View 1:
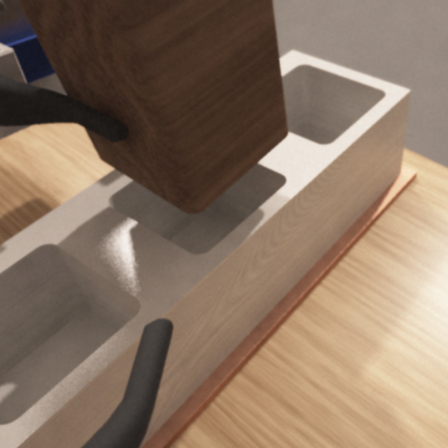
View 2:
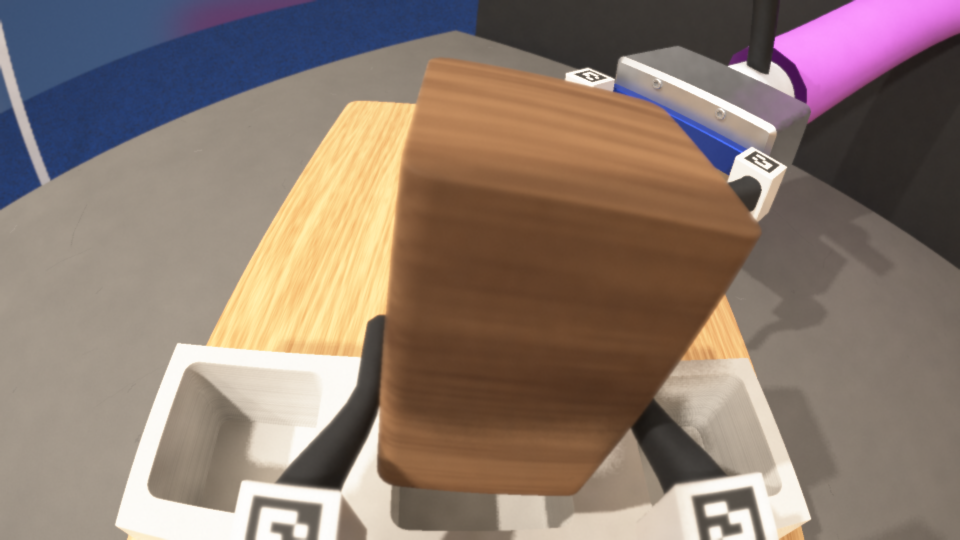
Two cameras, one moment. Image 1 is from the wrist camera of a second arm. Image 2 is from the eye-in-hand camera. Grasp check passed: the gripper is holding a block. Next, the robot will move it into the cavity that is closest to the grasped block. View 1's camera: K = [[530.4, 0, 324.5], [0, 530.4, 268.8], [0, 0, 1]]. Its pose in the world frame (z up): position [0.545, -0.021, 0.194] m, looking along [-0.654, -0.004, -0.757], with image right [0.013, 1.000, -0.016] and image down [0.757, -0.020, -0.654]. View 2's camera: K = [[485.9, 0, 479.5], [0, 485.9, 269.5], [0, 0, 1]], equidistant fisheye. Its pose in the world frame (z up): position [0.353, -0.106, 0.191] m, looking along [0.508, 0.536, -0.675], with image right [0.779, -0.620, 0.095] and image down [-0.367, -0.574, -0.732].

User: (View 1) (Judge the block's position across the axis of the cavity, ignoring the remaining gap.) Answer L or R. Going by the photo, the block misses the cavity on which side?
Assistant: R

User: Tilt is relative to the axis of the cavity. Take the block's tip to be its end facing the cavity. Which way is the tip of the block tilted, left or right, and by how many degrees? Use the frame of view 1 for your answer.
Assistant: Right, 3 degrees

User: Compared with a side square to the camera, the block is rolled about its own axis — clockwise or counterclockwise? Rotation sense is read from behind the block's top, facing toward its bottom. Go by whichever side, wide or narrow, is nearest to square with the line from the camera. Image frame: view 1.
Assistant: counterclockwise

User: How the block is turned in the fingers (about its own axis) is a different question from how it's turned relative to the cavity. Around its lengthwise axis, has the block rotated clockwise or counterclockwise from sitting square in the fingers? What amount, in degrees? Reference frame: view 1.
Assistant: 0°

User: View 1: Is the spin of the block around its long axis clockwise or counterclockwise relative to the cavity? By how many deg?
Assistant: clockwise, 2°

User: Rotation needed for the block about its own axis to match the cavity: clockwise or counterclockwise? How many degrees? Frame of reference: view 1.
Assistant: counterclockwise, 2°

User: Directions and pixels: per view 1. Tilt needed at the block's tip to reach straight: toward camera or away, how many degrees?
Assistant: Toward, 5°

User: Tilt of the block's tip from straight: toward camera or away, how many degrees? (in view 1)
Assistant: Away, 5°
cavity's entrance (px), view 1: (198, 190)
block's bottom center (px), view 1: (194, 143)
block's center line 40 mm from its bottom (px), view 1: (159, 29)
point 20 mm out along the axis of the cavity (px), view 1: (186, 143)
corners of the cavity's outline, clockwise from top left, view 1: (102, 202), (197, 135), (292, 178), (200, 258)
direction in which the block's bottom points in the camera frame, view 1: [0.04, 0.57, 0.82]
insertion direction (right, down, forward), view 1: [0.02, 0.65, 0.76]
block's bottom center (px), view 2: (481, 406)
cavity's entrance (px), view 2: (480, 448)
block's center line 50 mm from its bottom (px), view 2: (536, 243)
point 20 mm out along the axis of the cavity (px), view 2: (488, 412)
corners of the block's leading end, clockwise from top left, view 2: (395, 325), (560, 345), (584, 496), (374, 483)
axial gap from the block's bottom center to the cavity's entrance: 19.6 mm
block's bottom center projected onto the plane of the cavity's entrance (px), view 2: (474, 442)
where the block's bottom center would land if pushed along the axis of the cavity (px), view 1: (206, 189)
